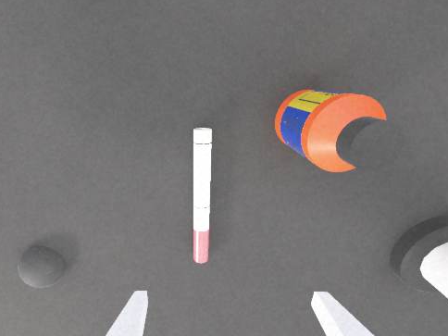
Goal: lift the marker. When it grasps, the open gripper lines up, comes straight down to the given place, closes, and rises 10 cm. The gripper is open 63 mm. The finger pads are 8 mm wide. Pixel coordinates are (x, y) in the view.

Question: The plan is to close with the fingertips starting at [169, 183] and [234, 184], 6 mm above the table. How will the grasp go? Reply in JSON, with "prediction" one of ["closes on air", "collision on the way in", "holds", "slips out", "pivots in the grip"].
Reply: {"prediction": "holds"}
